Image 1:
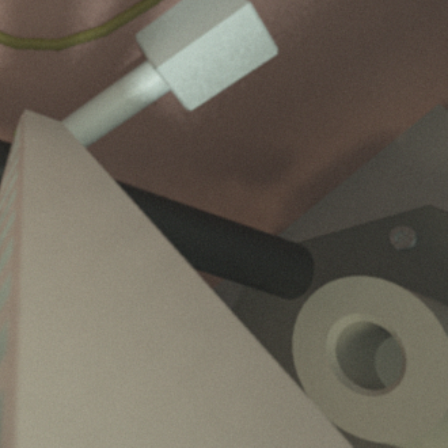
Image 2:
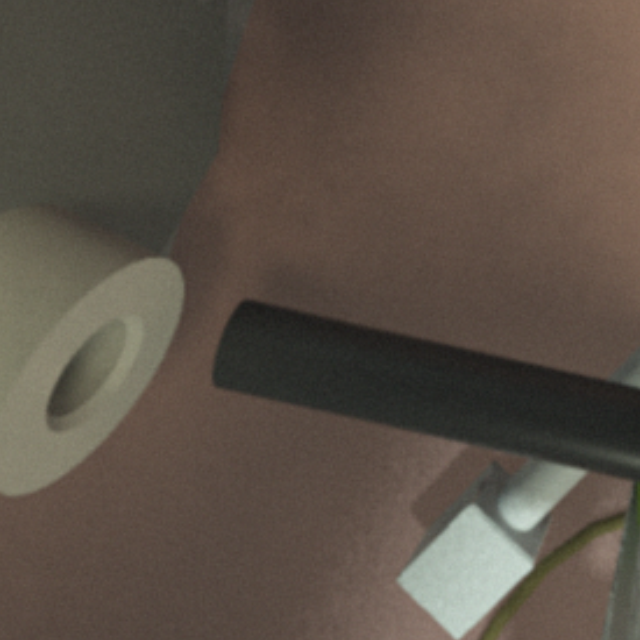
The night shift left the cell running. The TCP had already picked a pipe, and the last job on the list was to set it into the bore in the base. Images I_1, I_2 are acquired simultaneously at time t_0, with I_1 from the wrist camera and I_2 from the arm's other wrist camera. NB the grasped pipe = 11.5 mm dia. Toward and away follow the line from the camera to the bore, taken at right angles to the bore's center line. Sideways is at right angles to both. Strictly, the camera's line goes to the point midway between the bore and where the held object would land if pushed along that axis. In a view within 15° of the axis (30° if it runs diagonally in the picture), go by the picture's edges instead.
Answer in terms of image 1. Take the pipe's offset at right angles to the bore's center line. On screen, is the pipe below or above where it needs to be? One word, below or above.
above
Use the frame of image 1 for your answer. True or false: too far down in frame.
False
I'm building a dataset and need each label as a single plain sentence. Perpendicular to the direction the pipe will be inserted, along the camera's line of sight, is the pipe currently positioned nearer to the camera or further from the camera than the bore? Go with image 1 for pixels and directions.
It is positioned further from the camera.
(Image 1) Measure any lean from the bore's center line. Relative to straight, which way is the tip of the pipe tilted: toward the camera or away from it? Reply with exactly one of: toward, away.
toward
